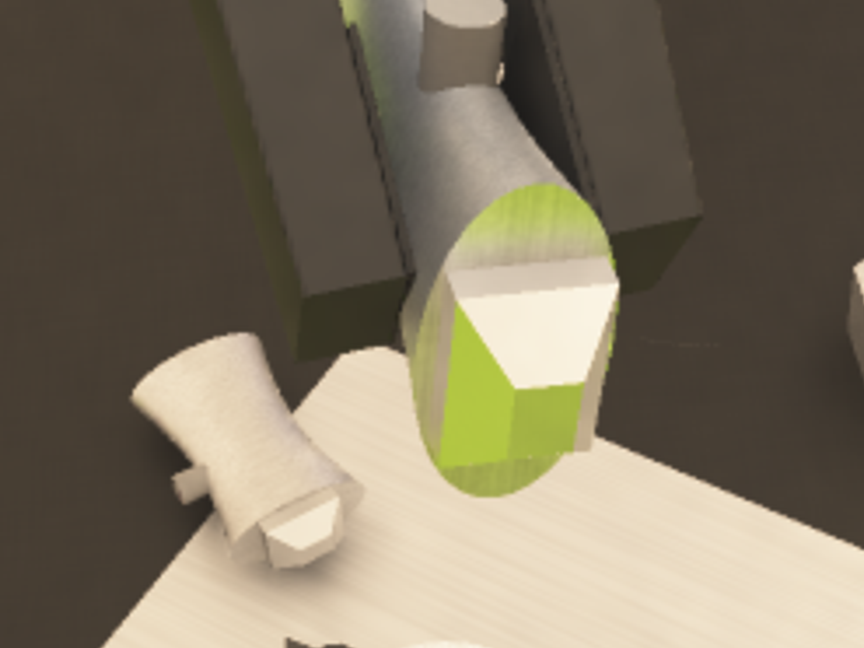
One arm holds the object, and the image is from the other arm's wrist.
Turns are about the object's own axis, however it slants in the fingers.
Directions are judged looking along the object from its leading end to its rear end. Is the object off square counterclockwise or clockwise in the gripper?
clockwise

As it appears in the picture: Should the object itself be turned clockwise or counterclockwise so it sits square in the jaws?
counterclockwise

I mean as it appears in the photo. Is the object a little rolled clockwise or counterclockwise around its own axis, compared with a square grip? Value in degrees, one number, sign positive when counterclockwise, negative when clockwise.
-8

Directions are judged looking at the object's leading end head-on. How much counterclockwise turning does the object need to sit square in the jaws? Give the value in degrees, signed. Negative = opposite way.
8
